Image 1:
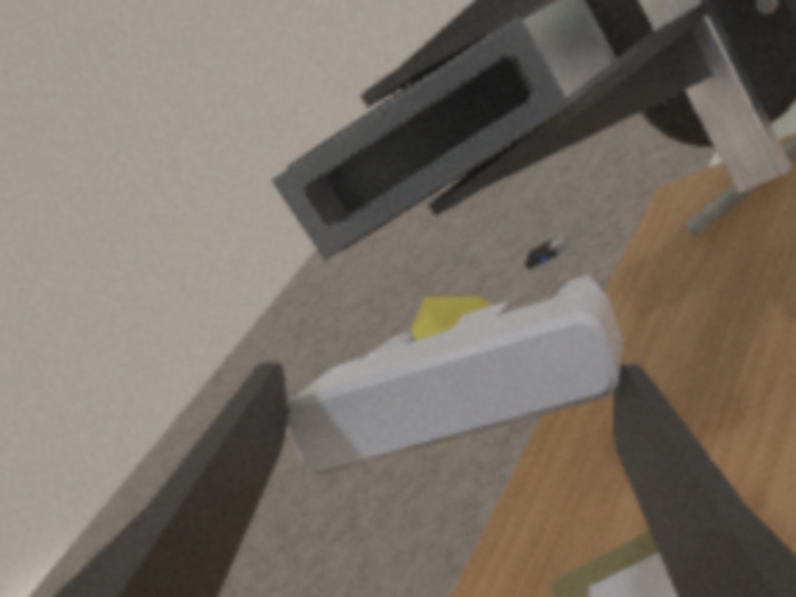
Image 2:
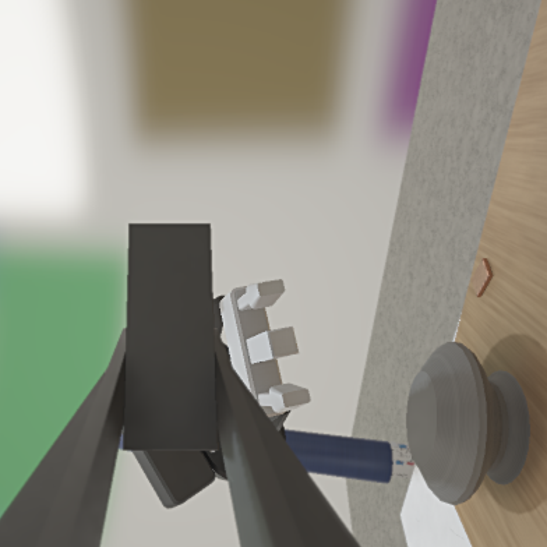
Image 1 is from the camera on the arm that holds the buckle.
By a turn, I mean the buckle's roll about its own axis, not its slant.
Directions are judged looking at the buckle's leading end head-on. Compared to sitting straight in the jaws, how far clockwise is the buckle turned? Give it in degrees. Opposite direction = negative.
+21

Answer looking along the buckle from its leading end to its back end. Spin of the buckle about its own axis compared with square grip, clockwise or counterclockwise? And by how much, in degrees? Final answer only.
Clockwise, 21°

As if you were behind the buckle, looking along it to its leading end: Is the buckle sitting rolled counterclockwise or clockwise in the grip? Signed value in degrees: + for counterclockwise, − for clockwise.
+21
